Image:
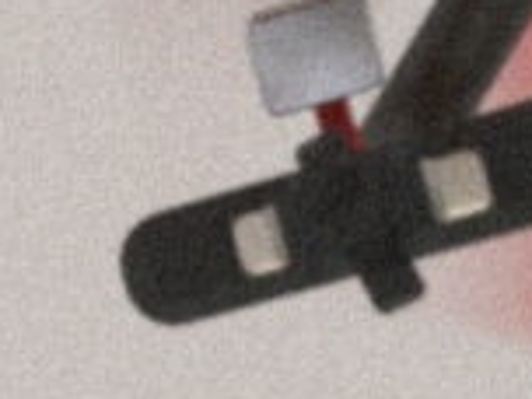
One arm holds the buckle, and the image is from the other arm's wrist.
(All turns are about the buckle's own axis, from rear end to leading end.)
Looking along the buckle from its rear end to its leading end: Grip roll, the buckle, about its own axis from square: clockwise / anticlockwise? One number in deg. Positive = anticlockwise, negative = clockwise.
-12
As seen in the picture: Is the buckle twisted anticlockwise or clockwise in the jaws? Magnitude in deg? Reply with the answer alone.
12 degrees anticlockwise
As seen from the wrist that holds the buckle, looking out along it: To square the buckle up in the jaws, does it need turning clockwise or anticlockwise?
anticlockwise
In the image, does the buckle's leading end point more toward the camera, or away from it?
toward
